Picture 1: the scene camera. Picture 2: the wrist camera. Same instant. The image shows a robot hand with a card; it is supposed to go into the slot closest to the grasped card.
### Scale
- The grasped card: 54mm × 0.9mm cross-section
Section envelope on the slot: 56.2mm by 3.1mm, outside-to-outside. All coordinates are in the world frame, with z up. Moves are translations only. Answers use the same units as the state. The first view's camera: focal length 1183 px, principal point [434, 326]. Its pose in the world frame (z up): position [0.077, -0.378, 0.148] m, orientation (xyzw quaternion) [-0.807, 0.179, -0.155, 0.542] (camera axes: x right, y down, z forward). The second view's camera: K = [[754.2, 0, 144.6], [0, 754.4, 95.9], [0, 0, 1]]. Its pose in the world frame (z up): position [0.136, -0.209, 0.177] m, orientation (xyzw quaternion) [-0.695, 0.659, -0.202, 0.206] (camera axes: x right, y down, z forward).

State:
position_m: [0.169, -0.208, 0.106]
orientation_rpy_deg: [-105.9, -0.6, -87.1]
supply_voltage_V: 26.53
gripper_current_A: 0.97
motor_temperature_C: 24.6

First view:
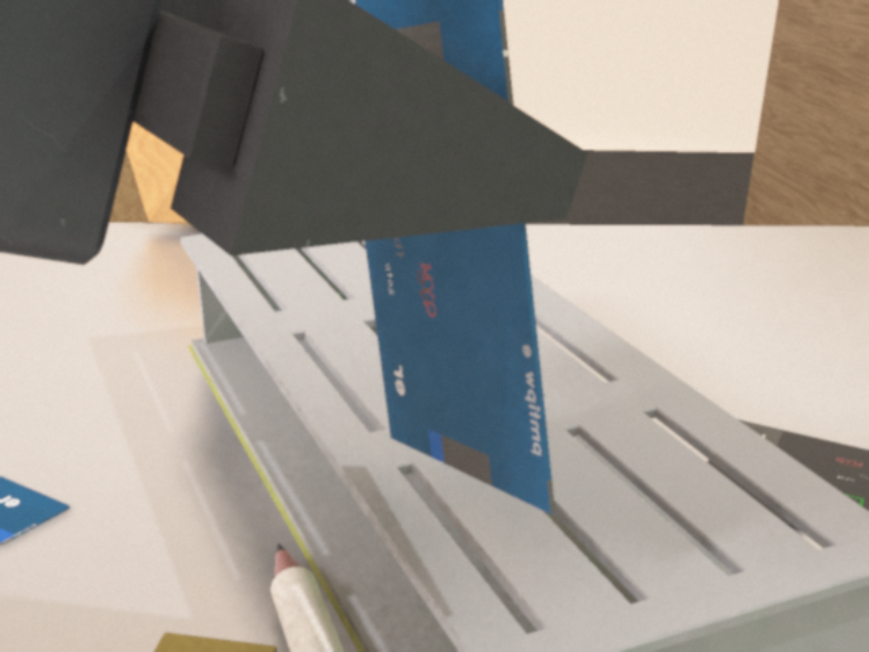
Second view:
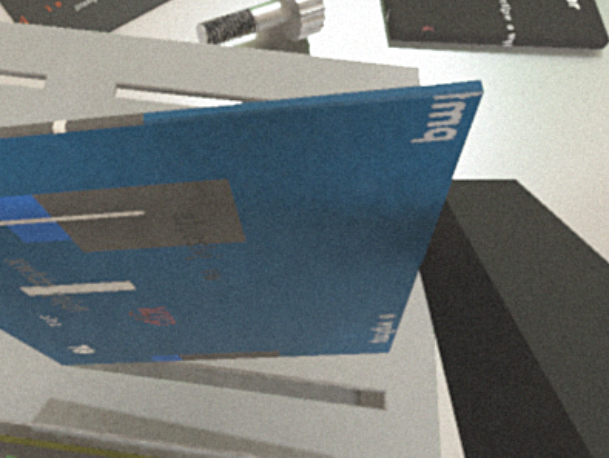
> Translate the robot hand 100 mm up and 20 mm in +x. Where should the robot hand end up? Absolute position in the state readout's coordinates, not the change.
[0.189, -0.208, 0.206]

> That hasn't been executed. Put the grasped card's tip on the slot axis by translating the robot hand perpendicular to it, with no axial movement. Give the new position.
[0.167, -0.210, 0.106]
